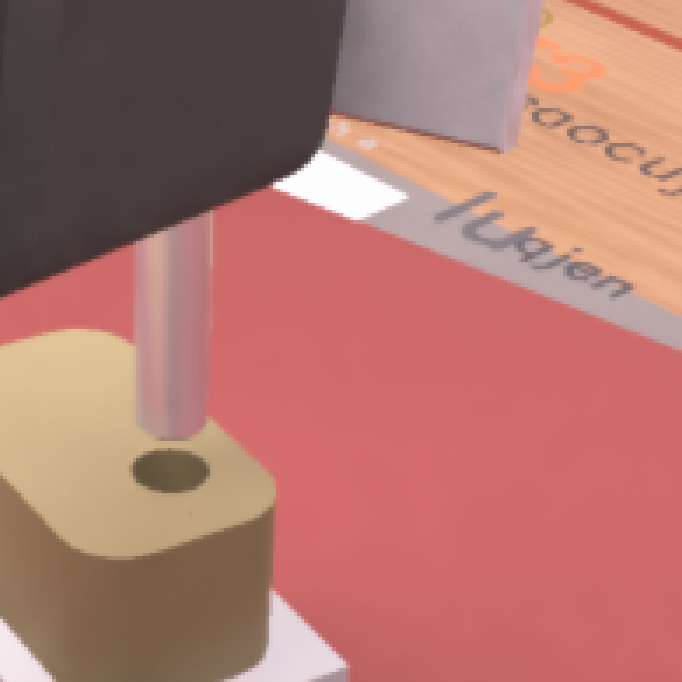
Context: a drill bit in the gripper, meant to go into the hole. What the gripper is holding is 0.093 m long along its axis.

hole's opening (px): (170, 470)
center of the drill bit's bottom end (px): (171, 424)
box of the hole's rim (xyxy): [131, 448, 209, 493]
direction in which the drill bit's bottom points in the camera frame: [-0.08, 0.74, 0.66]
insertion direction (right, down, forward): [-0.08, 0.74, 0.67]
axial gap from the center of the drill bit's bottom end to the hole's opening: 7 mm
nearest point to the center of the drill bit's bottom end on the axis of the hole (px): (171, 424)
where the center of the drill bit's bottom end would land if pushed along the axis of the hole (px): (170, 470)
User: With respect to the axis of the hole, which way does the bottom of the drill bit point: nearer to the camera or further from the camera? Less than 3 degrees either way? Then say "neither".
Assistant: neither
